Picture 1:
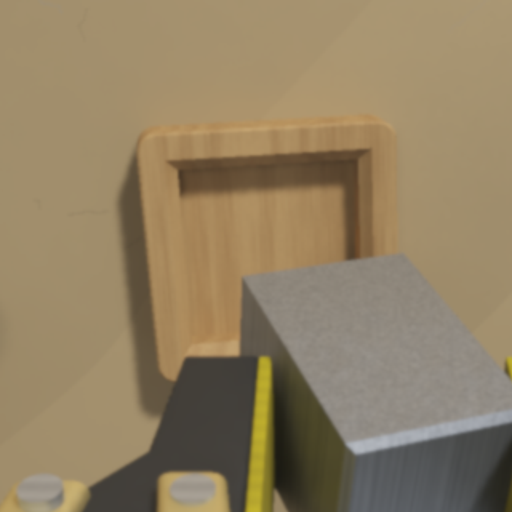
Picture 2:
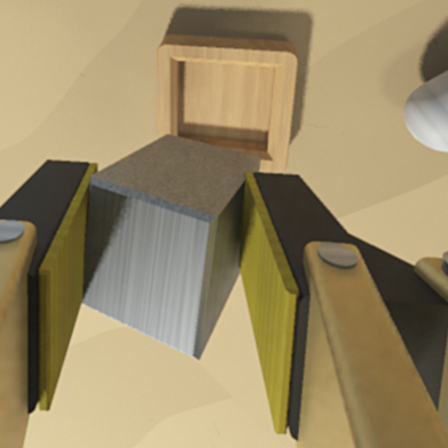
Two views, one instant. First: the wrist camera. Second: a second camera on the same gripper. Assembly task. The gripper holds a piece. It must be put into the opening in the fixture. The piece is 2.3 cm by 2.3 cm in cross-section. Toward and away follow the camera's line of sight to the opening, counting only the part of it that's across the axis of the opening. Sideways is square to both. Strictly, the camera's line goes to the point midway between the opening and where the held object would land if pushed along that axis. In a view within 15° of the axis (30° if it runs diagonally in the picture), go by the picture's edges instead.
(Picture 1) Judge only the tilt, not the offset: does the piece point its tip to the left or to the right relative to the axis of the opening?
Left
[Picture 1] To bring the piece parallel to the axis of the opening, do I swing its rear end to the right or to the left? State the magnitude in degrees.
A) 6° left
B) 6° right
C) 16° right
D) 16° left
A
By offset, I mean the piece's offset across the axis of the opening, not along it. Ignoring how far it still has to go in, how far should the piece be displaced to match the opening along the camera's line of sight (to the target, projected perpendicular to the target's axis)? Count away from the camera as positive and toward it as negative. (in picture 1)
-0.8 mm
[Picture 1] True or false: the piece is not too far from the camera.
False
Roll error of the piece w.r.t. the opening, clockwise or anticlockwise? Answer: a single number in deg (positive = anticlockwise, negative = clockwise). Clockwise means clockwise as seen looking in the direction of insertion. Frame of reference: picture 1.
-2
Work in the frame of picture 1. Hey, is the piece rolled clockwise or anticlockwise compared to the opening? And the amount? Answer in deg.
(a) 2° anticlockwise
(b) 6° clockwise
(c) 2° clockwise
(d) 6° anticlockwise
c
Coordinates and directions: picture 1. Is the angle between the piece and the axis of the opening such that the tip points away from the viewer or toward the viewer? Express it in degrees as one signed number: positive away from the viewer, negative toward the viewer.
-21
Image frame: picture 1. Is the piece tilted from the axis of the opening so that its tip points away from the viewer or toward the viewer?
Toward
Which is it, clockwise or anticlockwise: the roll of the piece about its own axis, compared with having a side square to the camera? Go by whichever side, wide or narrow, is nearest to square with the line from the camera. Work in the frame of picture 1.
Clockwise
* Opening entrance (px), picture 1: (274, 256)
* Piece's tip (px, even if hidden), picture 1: (315, 332)
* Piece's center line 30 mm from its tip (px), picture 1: (408, 471)
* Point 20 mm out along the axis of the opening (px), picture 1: (289, 288)
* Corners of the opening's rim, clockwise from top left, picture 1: (177, 172), (360, 160), (363, 333), (192, 347)
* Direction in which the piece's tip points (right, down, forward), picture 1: [-0.37, -0.61, 0.70]
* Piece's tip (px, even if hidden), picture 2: (207, 191)
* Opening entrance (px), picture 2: (222, 109)
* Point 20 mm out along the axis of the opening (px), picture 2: (218, 143)
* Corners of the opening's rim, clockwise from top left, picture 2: (176, 62), (275, 69), (267, 155), (175, 144)
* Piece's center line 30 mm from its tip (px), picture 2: (154, 248)
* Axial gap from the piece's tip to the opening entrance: 41.1 mm
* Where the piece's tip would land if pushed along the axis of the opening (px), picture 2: (219, 108)
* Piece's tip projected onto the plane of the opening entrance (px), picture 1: (280, 258)
